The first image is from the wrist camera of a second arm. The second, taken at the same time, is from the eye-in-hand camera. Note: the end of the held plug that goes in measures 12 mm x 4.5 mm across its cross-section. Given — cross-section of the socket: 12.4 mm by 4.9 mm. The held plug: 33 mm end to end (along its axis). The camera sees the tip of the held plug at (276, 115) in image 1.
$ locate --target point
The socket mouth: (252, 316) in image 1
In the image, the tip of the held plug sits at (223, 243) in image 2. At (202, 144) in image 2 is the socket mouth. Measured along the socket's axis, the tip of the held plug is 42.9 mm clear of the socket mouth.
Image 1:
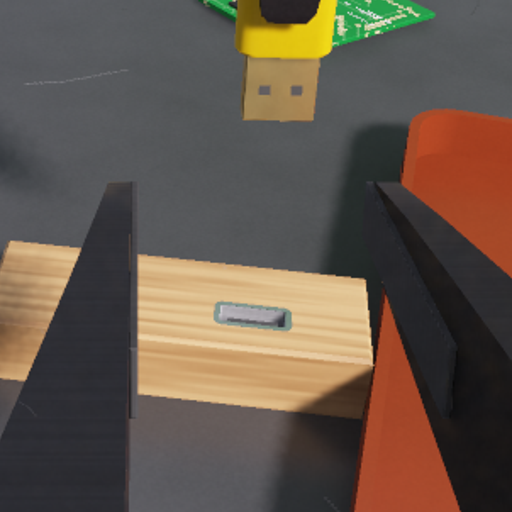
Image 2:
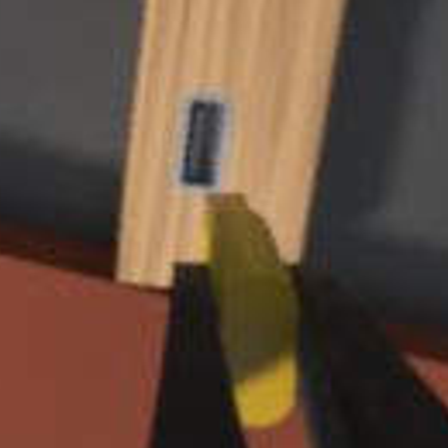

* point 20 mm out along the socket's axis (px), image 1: (265, 228)
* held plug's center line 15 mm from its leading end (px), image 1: (283, 32)
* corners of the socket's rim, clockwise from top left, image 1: (220, 304), (285, 311), (285, 328), (219, 320)
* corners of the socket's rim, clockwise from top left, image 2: (191, 99), (226, 103), (214, 188), (179, 184)
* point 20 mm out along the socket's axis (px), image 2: (211, 188)
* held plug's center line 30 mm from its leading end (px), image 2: (253, 339)
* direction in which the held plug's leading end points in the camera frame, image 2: [-0.02, -0.36, 0.93]
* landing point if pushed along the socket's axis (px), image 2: (203, 137)
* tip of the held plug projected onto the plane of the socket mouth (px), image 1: (247, 315)
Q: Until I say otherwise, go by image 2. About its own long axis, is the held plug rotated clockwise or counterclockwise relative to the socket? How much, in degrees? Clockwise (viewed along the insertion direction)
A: counterclockwise, 6°
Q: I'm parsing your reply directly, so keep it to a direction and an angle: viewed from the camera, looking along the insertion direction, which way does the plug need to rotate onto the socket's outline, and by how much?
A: clockwise 6°
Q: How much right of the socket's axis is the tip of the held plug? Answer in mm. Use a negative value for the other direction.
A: 0.2
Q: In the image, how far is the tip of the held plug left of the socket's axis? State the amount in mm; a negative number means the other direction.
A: -0.2
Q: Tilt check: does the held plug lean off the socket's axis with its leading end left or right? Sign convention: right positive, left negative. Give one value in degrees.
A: -2
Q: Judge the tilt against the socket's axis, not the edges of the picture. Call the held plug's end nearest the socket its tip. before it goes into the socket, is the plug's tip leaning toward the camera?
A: no
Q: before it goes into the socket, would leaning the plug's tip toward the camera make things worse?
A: no
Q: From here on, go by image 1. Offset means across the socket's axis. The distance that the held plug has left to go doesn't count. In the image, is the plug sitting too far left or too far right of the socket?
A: Left
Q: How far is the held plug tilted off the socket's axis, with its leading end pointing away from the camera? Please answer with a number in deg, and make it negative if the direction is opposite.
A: -1
